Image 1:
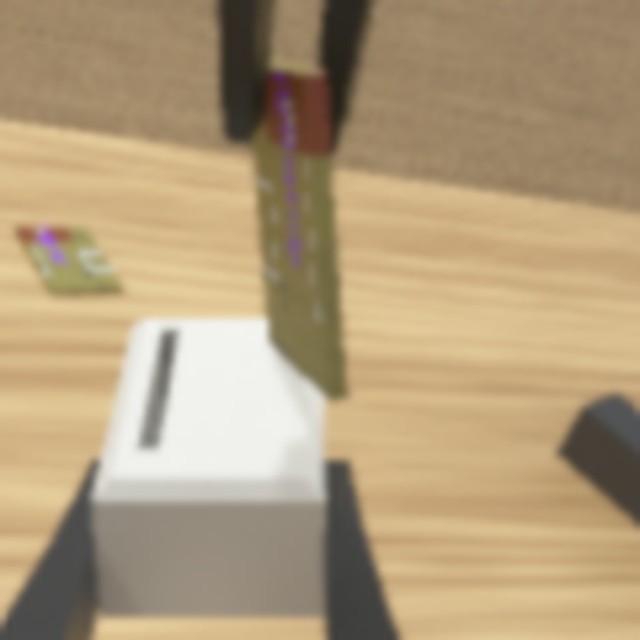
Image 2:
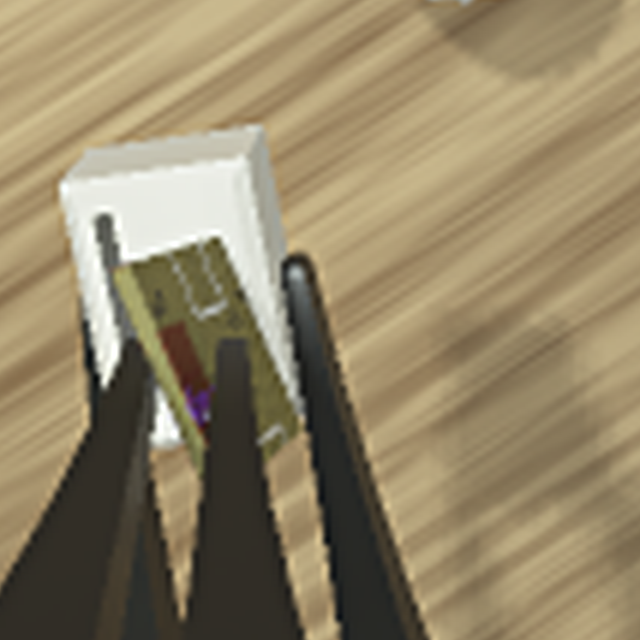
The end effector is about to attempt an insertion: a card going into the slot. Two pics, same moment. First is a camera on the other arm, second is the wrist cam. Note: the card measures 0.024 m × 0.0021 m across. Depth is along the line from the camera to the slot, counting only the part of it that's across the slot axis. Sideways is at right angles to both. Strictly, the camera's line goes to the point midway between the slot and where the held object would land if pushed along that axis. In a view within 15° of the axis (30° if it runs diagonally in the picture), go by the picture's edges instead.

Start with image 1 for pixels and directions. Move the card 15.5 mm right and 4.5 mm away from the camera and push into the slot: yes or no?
No. That move goes the wrong way. Swing the card's back end 3° right and 15° towards the camera, pivoting on its leading end. Turn it 17° clockwise, as seen from its back end. Shift the card 15.5 mm left and 4.5 mm away from the camera. Then slide it straight in.
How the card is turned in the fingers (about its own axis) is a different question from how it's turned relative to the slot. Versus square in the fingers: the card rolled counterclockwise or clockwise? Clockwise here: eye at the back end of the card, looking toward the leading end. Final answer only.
Counterclockwise
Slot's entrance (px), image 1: (160,385)
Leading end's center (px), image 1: (305,371)
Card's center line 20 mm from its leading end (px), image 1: (291,182)
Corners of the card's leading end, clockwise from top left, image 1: (267,345), (285,343), (349,400), (328,403)
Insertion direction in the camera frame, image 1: [0.00, 0.91, 0.42]
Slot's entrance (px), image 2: (122,311)
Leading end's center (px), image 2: (253,334)
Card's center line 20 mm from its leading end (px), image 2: (204,362)
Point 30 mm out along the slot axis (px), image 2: (55,424)
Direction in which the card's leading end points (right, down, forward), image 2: [0.22, 0.02, 0.97]
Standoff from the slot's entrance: 3.8 mm
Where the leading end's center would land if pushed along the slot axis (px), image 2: (258,321)
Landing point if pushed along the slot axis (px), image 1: (305,402)
